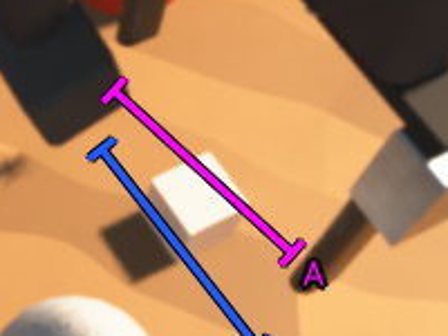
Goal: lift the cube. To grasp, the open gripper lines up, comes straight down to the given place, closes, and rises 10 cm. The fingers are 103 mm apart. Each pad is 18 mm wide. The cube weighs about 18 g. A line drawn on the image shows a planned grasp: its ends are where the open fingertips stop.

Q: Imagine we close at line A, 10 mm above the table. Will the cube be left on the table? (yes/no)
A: yes
